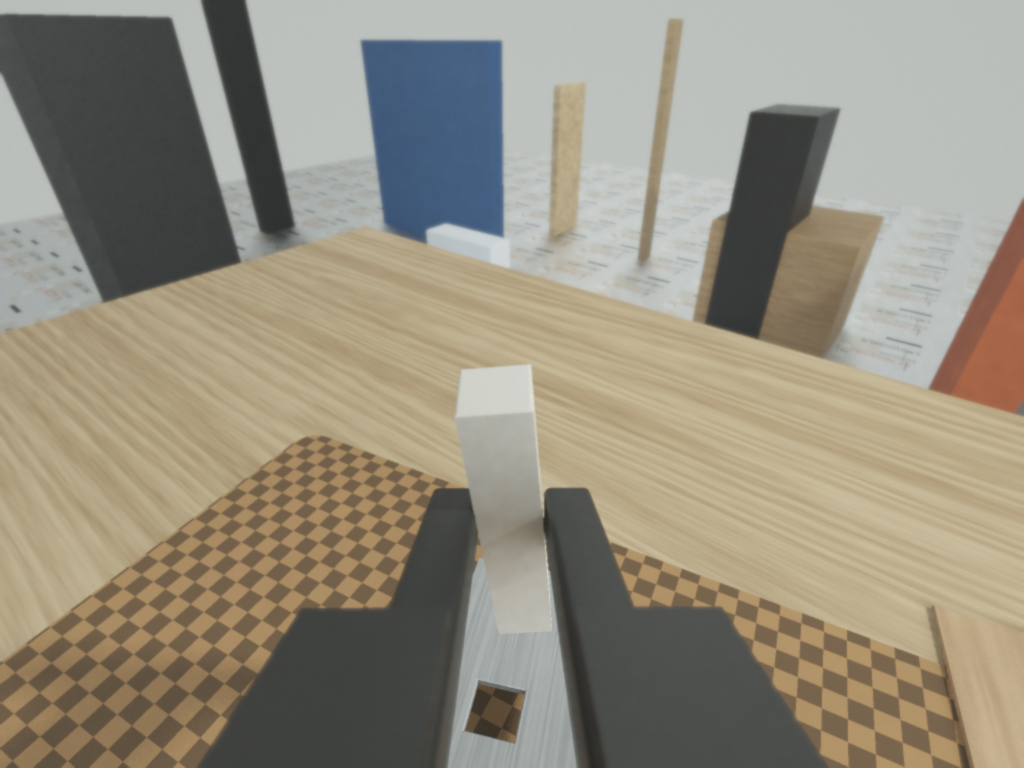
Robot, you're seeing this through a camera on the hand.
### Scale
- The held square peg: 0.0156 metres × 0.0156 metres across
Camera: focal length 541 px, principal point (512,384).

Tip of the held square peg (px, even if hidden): (524,608)
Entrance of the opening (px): (495,709)
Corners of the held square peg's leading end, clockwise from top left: (501,587), (547,585), (550,630), (500,633)
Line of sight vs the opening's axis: 26.2°
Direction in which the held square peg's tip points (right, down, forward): [0.09, 0.79, 0.61]
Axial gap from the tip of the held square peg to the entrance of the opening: 43.7 mm
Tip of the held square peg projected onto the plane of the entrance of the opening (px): (523,685)
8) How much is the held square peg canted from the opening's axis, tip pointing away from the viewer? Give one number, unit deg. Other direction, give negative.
+5.0
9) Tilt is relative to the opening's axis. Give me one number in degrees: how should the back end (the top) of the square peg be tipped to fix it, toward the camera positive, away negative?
-5.0°
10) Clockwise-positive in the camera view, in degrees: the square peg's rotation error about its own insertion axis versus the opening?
-13.2°
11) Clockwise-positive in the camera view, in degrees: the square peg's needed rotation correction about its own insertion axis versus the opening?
13.2°
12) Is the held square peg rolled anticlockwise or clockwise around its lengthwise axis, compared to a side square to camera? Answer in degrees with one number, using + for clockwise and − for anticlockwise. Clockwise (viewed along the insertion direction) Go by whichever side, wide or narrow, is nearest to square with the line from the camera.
+5.9
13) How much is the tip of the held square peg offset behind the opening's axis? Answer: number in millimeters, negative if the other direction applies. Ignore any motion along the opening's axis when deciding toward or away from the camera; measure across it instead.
+7.7
